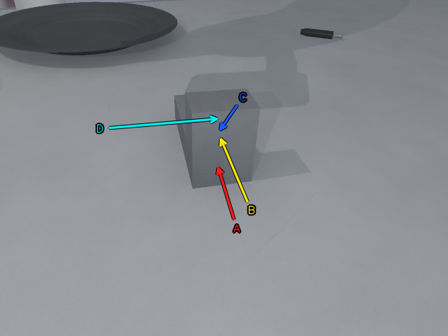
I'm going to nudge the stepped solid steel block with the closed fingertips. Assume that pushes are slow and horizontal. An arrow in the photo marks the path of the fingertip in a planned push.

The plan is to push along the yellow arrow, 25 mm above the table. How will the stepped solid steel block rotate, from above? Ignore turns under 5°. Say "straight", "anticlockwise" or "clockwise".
straight
